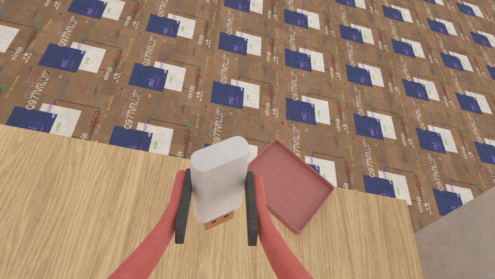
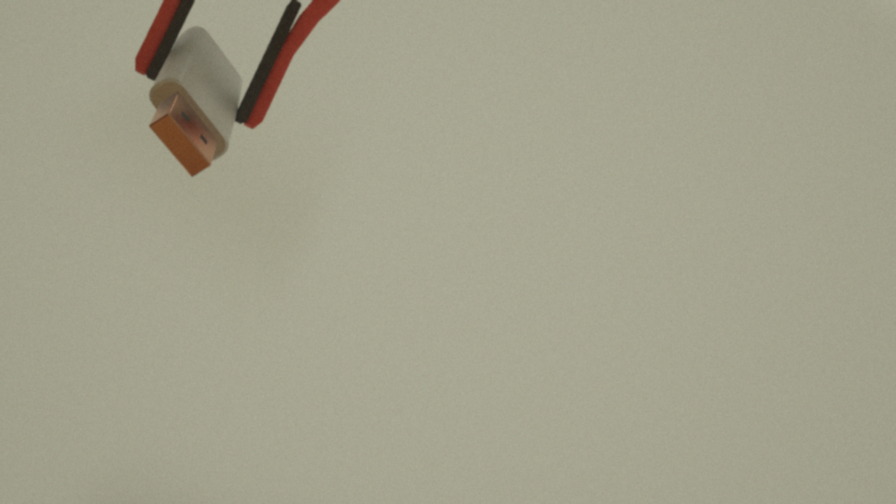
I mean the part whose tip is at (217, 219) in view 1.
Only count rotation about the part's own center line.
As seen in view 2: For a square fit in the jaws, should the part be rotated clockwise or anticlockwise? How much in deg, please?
28 degrees anticlockwise
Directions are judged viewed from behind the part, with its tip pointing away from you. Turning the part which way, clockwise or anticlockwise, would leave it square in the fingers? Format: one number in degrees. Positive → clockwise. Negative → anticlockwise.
28
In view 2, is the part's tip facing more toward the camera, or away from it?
toward
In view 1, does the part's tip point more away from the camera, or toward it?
away
